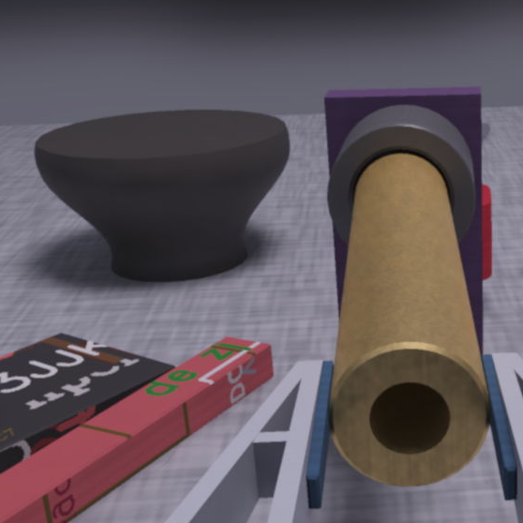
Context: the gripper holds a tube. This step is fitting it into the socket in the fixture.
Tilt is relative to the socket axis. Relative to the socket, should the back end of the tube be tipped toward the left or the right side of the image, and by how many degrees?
Toward the left side, 3 degrees

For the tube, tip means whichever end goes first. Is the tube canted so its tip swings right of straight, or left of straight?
Left
